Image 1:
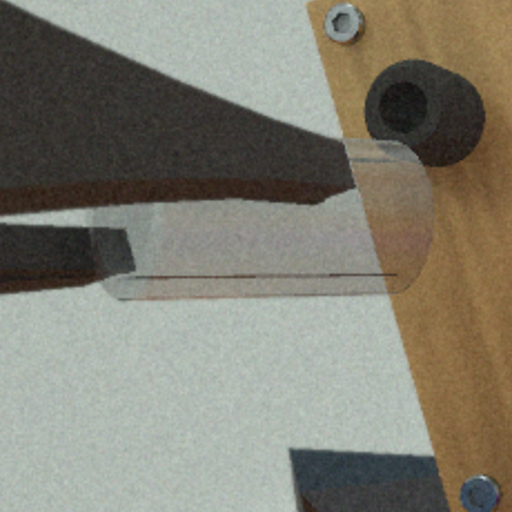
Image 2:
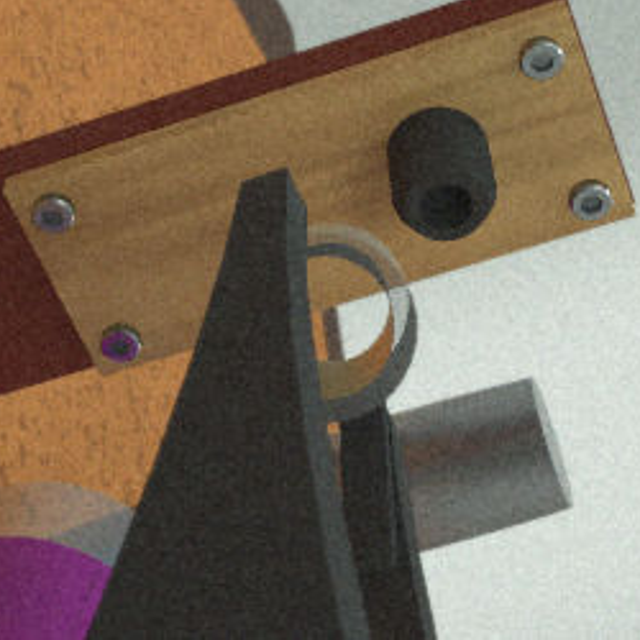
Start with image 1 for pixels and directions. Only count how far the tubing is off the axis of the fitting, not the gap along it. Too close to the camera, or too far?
Too close.
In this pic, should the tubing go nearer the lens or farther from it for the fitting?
Farther
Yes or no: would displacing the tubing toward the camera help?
No
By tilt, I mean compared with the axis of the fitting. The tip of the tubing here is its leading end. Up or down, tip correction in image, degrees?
Down 7.6°
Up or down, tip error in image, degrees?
Up 7.6°
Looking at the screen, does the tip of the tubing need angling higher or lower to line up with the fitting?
Lower
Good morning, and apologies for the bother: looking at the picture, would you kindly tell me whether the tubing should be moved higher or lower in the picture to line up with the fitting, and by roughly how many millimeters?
Higher, by 14.5 mm
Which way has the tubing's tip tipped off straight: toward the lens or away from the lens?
Toward the lens, by 32.5°.
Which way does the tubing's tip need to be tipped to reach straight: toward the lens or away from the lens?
Away from the lens, by 32.5°.
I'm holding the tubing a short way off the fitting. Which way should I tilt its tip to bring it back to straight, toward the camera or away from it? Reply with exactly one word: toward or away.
away
